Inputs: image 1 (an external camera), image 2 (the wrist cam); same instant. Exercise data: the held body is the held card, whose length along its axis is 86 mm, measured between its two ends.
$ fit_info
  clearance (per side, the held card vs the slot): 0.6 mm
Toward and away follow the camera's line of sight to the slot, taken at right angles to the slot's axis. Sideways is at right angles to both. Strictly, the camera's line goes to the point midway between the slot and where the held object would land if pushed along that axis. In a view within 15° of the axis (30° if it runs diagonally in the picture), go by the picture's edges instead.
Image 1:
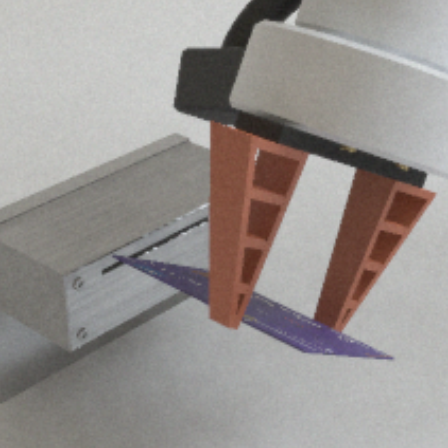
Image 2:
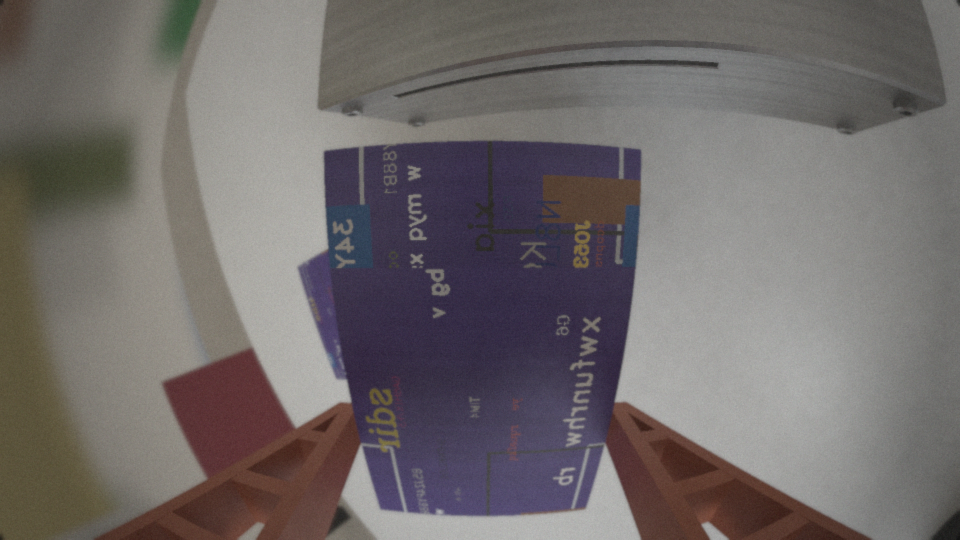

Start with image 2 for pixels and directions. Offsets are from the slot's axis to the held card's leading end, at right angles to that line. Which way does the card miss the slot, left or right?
left
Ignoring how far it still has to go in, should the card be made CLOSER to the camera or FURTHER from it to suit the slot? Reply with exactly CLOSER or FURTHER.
CLOSER
